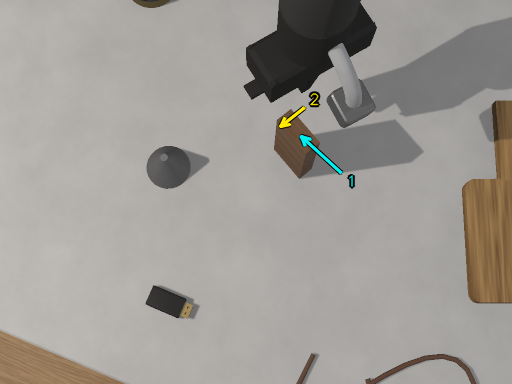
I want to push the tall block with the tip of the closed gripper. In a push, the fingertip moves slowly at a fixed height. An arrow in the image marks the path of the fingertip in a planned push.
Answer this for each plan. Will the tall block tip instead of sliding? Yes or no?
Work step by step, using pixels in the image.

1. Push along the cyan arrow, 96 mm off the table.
Center of mass: (295, 146)
Path: (340, 172) to (301, 136)
The push is 96 mm up, and the edge of the base is 21 mm past the center of mass.
Tipping takes table friction over about 0.2, and most tables have more.
Answer: Yes
